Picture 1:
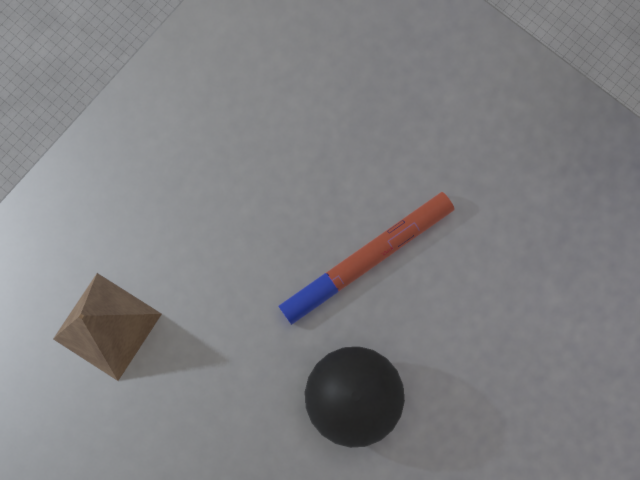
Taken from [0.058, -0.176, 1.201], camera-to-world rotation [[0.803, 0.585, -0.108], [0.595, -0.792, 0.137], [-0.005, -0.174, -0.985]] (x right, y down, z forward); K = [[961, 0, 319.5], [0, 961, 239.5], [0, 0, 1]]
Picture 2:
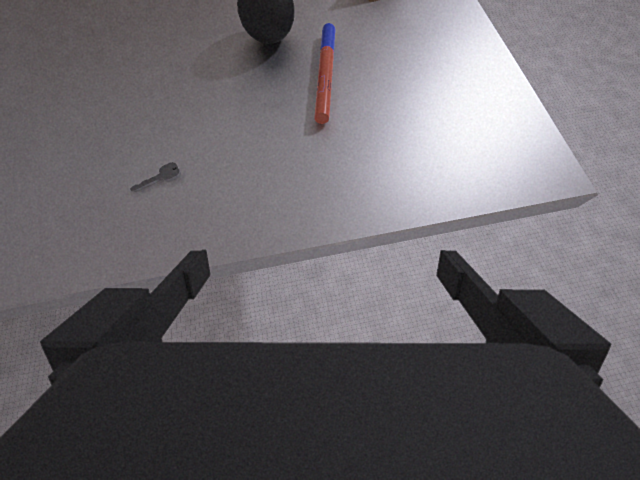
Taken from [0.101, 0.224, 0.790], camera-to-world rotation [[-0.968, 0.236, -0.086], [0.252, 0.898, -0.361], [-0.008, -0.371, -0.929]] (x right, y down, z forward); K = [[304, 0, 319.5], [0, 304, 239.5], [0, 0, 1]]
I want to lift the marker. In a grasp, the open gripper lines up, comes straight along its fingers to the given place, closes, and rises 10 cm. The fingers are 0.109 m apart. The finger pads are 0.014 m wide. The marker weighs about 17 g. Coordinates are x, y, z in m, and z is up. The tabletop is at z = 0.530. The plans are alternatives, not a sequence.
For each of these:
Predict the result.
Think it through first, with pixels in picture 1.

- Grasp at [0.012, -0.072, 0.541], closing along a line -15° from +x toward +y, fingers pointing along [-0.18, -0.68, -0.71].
Open fingertips: [311, 189] and [410, 309]
Their height above the table: 0.011 m
Way in: clear.
The fingers overlap it by 0.013 m from their tips.
Width at the pads: 0.015 m
Once gripped, the pads press on it head-on.
Weight: about 17 g
Center of mass: [366, 258]
The pads can hold that.
Answer: It's held firmly, and lifts cleanly.

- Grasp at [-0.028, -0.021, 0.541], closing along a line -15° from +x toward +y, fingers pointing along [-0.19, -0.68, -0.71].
Open fingertips: [309, 99] and [405, 217]
Their height above the table: 0.011 m
Way in: a finger hits the marker at [427, 211].
Answer: A finger hits the marker on the way in.

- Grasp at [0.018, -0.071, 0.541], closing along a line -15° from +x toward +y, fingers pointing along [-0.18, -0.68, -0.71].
Open fingertips: [319, 192] and [418, 313]
Their height above the table: 0.011 m
Way in: clear.
The fingers overlap it by 0.014 m from their tips.
Width at the pads: 0.015 m
Once gripped, the pads press on it head-on.
Weight: about 17 g
Center of mass: [366, 258]
The pads can hold that.
Answer: It's held firmly, and lifts cleanly.
